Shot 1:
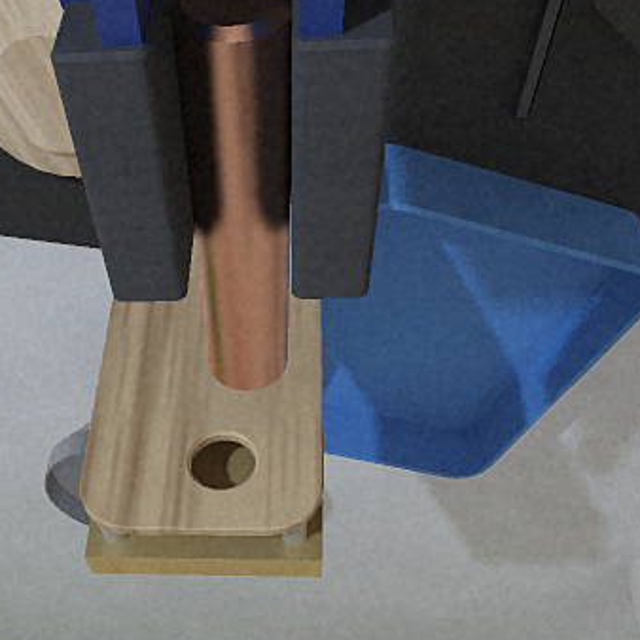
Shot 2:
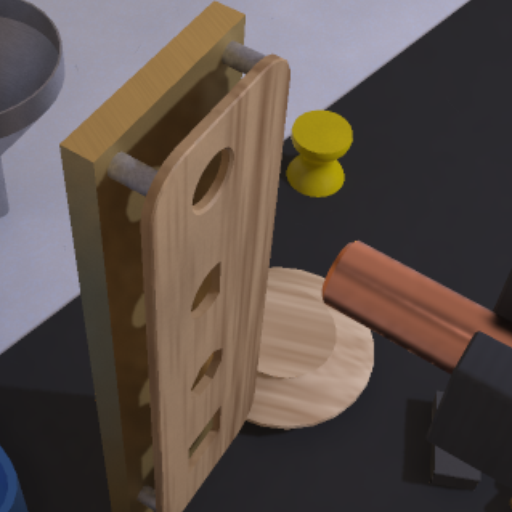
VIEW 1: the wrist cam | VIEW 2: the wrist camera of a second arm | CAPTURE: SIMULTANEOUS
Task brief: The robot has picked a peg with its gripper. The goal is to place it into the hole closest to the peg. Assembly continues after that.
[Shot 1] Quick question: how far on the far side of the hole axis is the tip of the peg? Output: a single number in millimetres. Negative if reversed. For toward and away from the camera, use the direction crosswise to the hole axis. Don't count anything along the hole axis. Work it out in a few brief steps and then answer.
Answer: Shot 1: leading end at (248, 364), hole at (222, 459)
Shot 2: leading end at (337, 269), hole at (213, 181)
Let g be the gap along the axis, d the offset away from shot 1's camera, and s the offset to the right in shot 1
s ≈ 6.1 mm
In shot 1 it looks 14.2 mm out along the axis: 0.58 g + 0.81 d - 0.03 s = 14.2
In shot 2 it looks 25.7 mm out along the axis: 0.94 g + 0.31 d - 0.17 s = 25.7
Solving: g = 29.6 mm, d = -3.4 mm
=> -3.4
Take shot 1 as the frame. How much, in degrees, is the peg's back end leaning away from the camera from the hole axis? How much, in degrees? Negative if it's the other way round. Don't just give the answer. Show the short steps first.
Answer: If it were straight, the peg would be seen about 42° from end-on
It's seen about 42° from end-on
Its back end leans 42 - 42 = 0°
=> 0
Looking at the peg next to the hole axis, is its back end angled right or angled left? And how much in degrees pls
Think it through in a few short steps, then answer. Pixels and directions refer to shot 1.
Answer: Leading end at (248, 364)
30 mm back along its center line: (240, 196)
If it were straight, that would be at (236, 196)
The difference has a component of 4.4 px right
At about 8.18 px/mm, that's 4.4 / 8.18 = 0.5 mm
Its back end leans asin(0.5 / 30) = 1° that way, so its leading end points left
=> 1° right
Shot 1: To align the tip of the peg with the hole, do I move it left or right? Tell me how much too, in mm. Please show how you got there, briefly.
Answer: Leading end at (248, 364), hole at (222, 459)
Gap along the axis ≈ 29.7 mm
Pushed straight in, it lands at (255, 471)
Its miss has a component of 31.6 px right
Scale that way ≈ 5.21 px/mm
Offset = 31.6 / 5.21 = 6.1 mm
=> 6.1 mm left
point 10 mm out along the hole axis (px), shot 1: (218, 427)
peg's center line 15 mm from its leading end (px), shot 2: (414, 312)
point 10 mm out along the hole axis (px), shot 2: (258, 204)
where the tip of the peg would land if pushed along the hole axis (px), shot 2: (194, 193)
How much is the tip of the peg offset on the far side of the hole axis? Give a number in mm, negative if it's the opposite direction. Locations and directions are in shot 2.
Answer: -5.9
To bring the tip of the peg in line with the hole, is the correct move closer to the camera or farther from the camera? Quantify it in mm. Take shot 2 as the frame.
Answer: 5.9 mm farther
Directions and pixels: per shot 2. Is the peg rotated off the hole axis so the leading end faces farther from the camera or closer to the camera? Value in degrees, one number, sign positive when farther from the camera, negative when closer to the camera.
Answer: 1
